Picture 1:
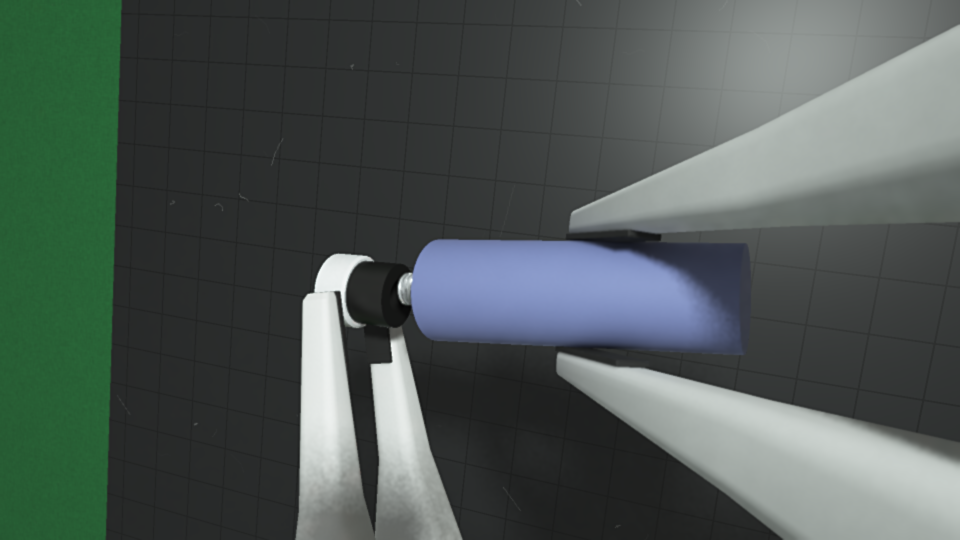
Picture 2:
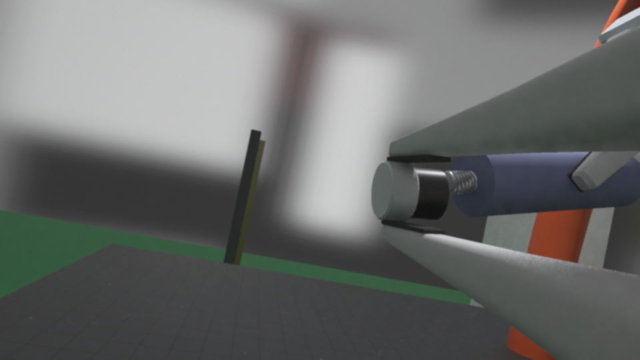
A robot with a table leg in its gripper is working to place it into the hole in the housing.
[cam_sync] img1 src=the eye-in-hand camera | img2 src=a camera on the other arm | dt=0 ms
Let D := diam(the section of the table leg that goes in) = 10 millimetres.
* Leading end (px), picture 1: [406, 289]
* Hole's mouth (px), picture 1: [398, 295]
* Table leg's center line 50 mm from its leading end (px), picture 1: [561, 293]
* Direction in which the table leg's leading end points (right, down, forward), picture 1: [-0.88, -0.01, 0.48]
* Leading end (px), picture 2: [446, 182]
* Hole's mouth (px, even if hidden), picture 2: [436, 194]
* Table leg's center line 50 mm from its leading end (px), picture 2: [542, 181]
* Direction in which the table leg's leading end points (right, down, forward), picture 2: [-0.96, 0.01, -0.29]
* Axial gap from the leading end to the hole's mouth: 6 mm
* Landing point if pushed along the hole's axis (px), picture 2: [433, 181]
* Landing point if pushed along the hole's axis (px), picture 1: [389, 287]
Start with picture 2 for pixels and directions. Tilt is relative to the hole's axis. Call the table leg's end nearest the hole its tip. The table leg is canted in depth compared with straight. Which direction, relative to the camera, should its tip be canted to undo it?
Away from the camera
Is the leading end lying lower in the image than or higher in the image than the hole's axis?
Higher
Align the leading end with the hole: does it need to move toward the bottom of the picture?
Yes
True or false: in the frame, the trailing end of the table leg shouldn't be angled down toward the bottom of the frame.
False
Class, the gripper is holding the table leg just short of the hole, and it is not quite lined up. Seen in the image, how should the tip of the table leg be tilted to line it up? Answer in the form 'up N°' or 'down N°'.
up 6°
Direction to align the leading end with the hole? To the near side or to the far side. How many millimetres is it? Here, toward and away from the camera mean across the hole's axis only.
Near side, 3 mm
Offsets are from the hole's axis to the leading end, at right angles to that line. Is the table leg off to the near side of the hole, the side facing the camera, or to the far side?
far
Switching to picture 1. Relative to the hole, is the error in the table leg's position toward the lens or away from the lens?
Toward the lens
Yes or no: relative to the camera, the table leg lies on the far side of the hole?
No
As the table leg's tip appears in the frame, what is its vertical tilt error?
Tip tilted down
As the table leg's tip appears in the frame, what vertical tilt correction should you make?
Tip tilted up
